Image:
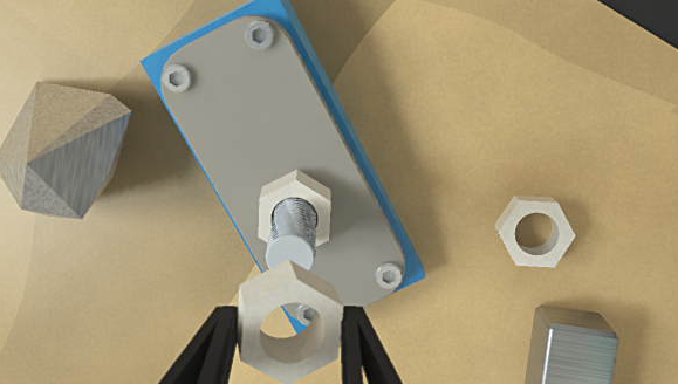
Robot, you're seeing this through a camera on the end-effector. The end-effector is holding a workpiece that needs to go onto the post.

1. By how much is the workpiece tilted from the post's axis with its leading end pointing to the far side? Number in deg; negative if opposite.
2

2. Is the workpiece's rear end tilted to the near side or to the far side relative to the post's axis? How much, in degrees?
near side, 2 degrees

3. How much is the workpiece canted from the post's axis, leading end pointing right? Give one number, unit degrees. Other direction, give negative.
-11

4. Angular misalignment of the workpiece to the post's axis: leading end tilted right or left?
left
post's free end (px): (290, 258)
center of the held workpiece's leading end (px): (284, 309)
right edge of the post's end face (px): (314, 260)
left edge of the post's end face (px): (266, 255)
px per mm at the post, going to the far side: 4.7
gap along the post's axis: 22 mm
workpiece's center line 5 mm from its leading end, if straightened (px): (282, 323)
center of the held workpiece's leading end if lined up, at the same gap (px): (284, 309)
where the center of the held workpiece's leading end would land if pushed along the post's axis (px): (290, 258)
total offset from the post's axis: 0 mm
